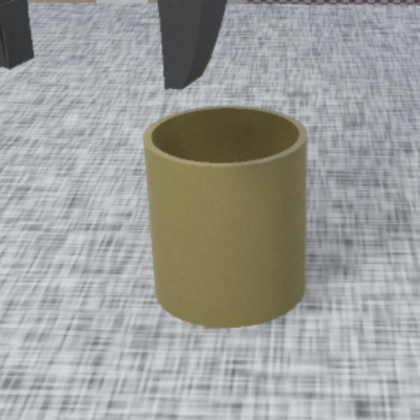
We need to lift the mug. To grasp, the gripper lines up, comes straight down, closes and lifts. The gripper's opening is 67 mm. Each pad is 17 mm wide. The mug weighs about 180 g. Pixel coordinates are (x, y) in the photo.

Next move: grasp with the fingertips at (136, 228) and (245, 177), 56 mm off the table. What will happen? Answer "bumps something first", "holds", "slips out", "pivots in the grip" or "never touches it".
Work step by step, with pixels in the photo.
Way in: clear.
The fingers overlap it by 24 mm from their tips.
Width at the pads: 5 mm
Once gripped, the pads press on it about 10° from head-on.
Weight: about 180 g
Center of mass: (234, 218), 41 mm horizontally from the middle of where it's gripped
The pads can hold that.
Answer: holds
